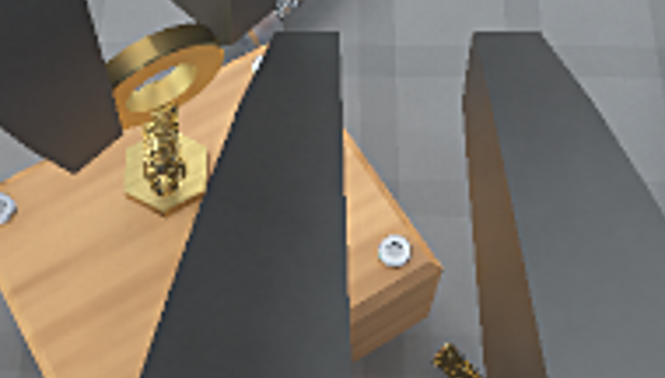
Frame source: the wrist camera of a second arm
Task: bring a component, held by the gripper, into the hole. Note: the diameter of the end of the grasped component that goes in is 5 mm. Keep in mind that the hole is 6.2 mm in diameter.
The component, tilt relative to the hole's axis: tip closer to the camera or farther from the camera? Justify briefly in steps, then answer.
If it were straight, the component would be seen about 25° from end-on
It's seen about 19° from end-on
Its upper end leans 25 - 19 = 6° closer to the camera, so its tip points farther from the camera
Answer: farther
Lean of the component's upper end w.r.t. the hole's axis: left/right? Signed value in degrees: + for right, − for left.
4
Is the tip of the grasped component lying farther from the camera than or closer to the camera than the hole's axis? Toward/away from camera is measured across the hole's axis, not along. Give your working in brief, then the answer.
Tip at (165,182), hole at (165,168)
Gap along the axis ≈ 4.4 mm
Pushed straight in, it lands at (168,193)
Its miss has a component of 24.9 px closer to the camera
Scale that way ≈ 5.77 px/mm
Offset = 24.9 / 5.77 = 4.3 mm
Answer: closer
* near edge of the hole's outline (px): (170,185)
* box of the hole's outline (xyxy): [145, 151, 184, 186]
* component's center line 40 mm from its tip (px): (155,72)
